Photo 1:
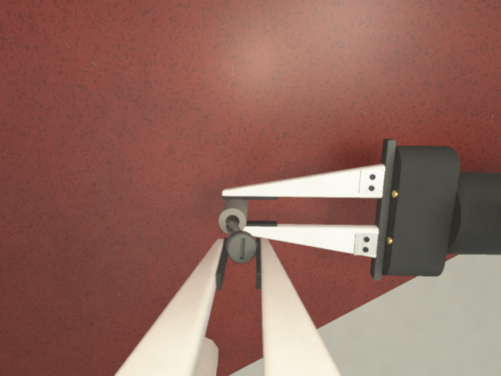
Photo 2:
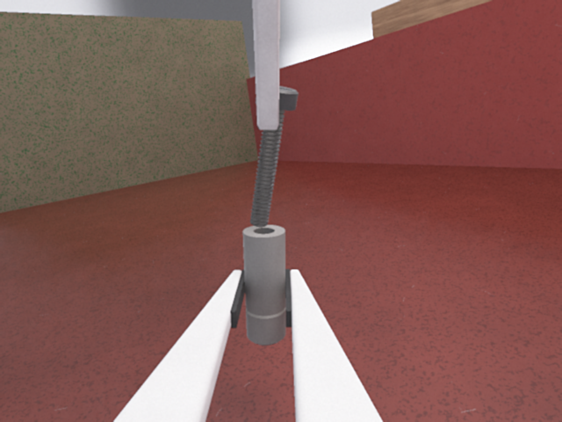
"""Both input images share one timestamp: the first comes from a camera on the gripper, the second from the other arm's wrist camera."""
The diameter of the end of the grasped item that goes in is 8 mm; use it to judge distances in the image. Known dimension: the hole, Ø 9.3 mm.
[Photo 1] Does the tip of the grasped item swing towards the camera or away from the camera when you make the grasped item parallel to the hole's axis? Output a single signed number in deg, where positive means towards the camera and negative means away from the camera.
11.2

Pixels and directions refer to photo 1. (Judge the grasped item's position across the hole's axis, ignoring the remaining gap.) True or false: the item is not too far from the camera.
False

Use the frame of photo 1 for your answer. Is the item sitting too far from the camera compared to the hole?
Yes

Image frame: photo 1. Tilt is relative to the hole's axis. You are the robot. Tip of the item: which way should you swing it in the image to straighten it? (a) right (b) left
a

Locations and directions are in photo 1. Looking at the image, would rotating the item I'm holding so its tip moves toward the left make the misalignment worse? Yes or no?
Yes

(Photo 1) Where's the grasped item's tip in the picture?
[231, 226]

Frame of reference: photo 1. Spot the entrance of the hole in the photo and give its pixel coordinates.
[232, 221]

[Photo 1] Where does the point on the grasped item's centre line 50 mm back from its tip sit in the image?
[240, 245]

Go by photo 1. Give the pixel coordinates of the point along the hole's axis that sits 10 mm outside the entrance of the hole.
[231, 226]

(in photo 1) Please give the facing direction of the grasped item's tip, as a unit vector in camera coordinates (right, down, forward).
[-0.17, -0.08, 0.98]

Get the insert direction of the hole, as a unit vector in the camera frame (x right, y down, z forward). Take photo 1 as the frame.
[-0.01, -0.25, 0.97]

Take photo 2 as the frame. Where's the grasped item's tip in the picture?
[258, 223]

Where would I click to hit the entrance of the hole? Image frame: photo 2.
[264, 230]

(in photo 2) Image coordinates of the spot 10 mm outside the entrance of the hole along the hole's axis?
[263, 208]

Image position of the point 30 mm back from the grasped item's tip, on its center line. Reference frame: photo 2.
[268, 156]

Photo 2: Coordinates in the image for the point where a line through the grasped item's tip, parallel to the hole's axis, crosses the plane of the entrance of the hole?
[259, 230]

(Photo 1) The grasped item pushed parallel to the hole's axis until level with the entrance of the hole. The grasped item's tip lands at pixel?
[232, 224]

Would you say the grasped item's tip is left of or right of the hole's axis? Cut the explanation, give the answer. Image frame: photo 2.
Left

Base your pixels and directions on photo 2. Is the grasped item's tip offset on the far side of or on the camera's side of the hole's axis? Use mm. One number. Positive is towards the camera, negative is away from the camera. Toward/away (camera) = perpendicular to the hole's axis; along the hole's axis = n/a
-0.5
